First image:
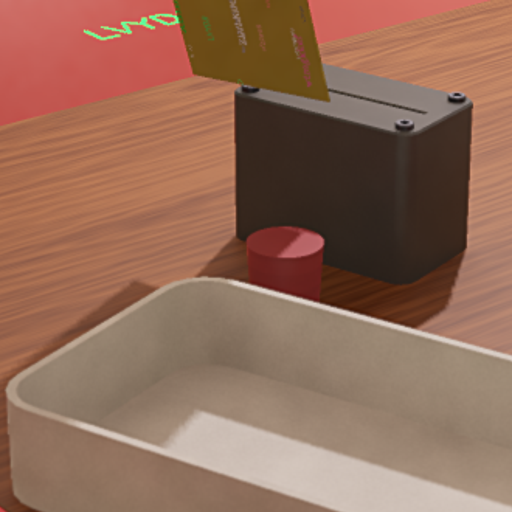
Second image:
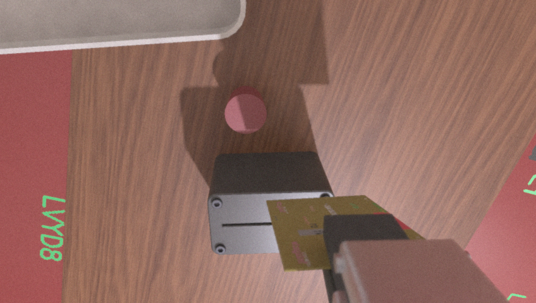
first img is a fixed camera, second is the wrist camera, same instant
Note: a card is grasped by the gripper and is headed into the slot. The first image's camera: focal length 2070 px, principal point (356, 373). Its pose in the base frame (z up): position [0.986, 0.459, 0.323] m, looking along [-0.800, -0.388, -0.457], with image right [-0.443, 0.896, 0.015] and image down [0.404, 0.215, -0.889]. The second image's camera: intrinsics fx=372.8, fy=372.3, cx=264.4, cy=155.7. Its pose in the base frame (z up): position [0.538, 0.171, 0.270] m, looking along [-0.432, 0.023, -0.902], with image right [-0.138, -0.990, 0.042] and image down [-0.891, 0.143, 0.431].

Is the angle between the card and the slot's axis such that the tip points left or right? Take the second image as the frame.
left
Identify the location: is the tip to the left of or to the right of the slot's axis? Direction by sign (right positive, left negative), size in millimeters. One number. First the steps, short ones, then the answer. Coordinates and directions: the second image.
Tip at (315, 198), slot at (270, 223)
Gap along the axis ≈ 2.6 mm
Pushed straight in, it lands at (314, 195)
Its miss has a component of 48.9 px right
Scale that way ≈ 1.79 px/mm
Offset = 48.9 / 1.79 = 27.3 mm
Final answer: 27.3
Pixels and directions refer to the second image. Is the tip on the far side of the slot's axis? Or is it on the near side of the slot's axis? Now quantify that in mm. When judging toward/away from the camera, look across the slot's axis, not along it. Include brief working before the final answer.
The second image: tip at (315, 198), slot at (270, 223)
The first image: tip at (260, 88), slot at (353, 95)
Let g be the gap along the axis, d the offset away from the second image's camera, and s the offset to the right in the second image
s ≈ 27.3 mm
In the second image it looks -11.3 mm out along the axis: 0.59 g + 0.8 d - 0.09 s = -11.3
In the first image it looks 2.1 mm out along the axis: 0.94 g + 0.31 d + 0.13 s = 2.1
Solving: g = 2.8 mm, d = -13.1 mm
Final answer: 13.1 mm to the near side
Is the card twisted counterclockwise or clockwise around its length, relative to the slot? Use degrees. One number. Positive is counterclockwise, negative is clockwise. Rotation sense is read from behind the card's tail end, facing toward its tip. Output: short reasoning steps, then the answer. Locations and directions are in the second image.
Across its tip, its midline runs from (268, 200) to (361, 195)
Matched to the slot, that would run from (268, 200) to (361, 196)
So it's rolled about 1° counterclockwise
Final answer: 1
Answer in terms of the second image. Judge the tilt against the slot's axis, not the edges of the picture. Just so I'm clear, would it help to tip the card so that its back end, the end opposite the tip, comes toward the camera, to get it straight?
No
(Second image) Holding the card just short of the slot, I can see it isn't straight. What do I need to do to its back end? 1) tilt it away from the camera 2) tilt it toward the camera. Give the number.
1
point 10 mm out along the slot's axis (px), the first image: (354, 66)
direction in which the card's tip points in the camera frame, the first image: [0.18, 0.74, 0.65]
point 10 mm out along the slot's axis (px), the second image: (271, 234)
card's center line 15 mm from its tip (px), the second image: (321, 205)
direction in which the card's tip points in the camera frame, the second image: [-0.06, -0.13, 0.99]
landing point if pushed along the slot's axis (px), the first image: (260, 95)
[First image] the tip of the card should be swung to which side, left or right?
left
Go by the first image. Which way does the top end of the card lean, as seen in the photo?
Left
